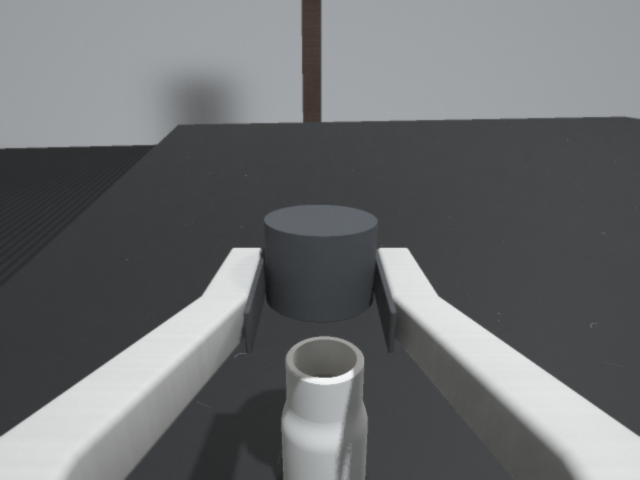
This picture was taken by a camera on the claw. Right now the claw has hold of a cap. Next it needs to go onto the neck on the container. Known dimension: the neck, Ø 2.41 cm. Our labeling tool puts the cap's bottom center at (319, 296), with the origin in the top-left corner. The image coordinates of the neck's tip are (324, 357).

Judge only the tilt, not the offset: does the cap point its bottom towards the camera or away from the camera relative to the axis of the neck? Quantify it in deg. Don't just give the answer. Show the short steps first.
If it were straight, the cap would be seen about 62° from end-on
It's seen about 64° from end-on
Its top leans 64 - 62 = 2° away from the camera, so its bottom points towards the camera
So: Towards, 2°
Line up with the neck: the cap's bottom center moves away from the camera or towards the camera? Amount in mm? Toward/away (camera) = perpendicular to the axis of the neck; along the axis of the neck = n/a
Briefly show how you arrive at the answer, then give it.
Bottom at (319, 296), neck at (324, 357)
Gap along the axis ≈ 22.1 mm
Pushed straight on, it lands at (319, 362)
Its miss has a component of 4.9 px towards the camera
Scale that way ≈ 1.99 px/mm
Offset = 4.9 / 1.99 = 2.5 mm
So: Away, 2.5 mm
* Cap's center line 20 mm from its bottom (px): (320, 229)
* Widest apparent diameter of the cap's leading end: 107 px
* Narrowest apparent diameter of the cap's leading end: 47 px
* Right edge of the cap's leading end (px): (372, 297)
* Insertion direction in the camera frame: [0.00, 0.93, 0.36]
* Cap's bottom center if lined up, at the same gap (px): (325, 292)
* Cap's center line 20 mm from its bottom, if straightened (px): (319, 230)
